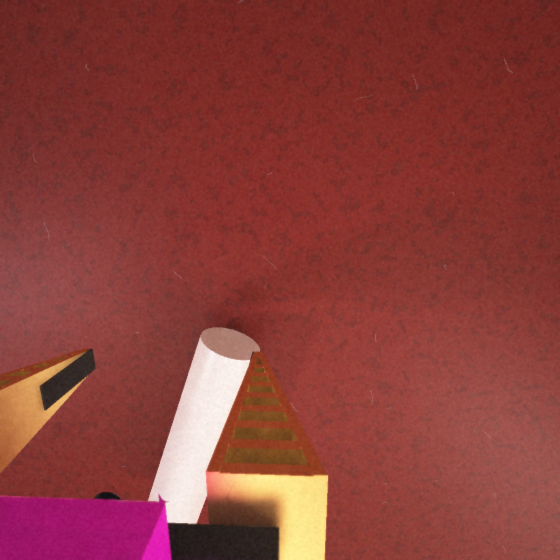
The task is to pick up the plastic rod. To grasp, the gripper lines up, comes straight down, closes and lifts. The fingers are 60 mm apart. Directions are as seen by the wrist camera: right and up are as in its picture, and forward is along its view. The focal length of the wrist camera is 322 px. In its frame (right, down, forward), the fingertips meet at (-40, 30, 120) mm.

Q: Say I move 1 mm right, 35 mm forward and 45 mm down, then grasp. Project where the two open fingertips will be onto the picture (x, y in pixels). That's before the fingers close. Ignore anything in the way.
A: (138, 433) and (260, 437)

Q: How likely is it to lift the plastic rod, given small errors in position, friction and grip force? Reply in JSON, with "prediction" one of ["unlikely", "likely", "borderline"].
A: {"prediction": "borderline"}

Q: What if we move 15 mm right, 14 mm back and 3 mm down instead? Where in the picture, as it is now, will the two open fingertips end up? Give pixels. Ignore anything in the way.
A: (114, 378) and (294, 382)
